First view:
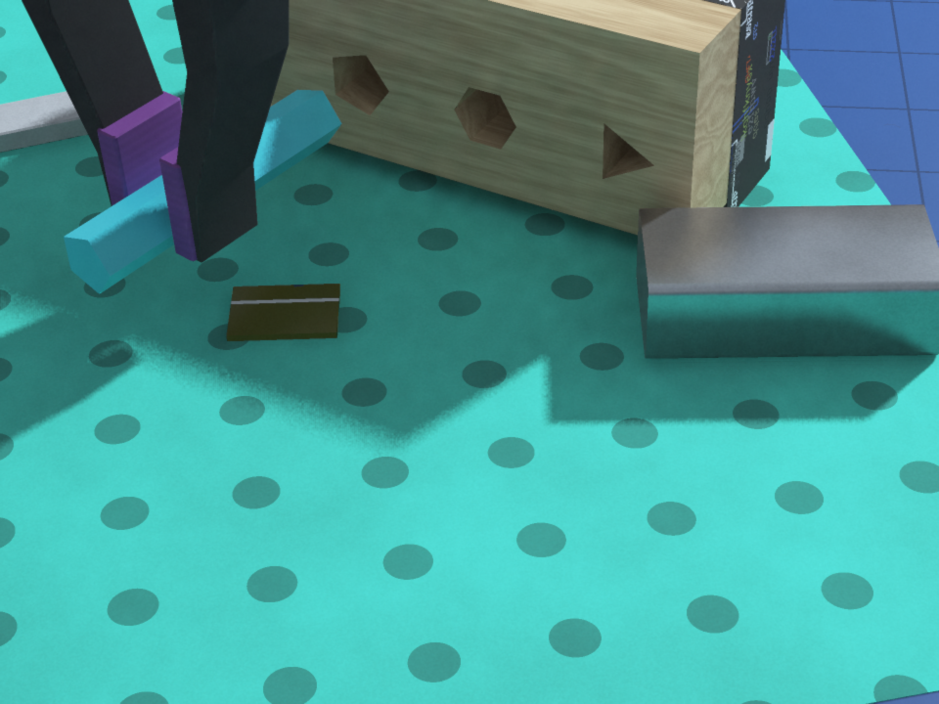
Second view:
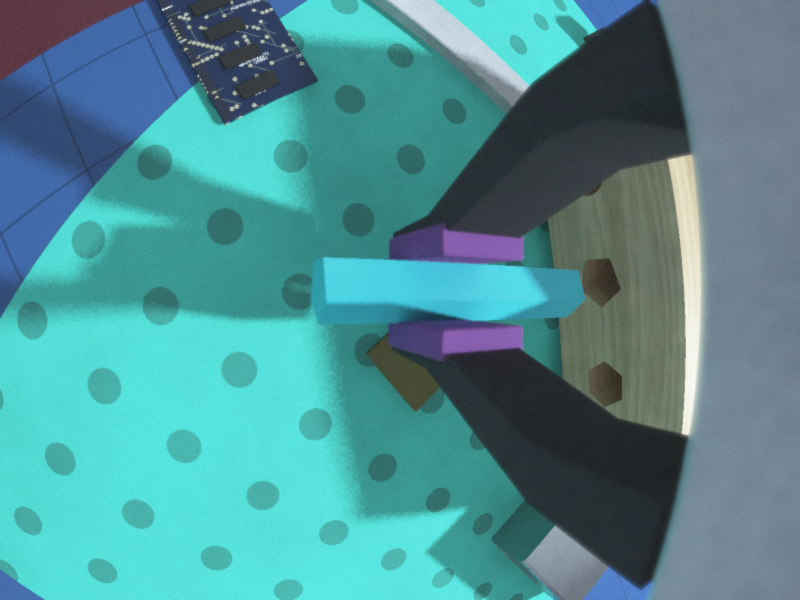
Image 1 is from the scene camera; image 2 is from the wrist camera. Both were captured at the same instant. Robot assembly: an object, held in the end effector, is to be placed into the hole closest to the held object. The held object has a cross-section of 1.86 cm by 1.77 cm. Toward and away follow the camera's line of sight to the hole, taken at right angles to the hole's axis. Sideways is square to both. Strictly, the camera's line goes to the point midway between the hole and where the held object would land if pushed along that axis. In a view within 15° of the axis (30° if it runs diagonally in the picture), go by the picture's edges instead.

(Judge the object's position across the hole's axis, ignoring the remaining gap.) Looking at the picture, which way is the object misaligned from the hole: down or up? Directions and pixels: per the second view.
Down
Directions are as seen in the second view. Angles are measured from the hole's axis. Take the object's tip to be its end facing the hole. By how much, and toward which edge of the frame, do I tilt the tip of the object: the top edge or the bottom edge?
9° toward the top edge
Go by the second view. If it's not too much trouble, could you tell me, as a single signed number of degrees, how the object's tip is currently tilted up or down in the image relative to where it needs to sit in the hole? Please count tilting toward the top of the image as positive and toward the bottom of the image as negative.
-9°
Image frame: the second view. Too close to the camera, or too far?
Too close.
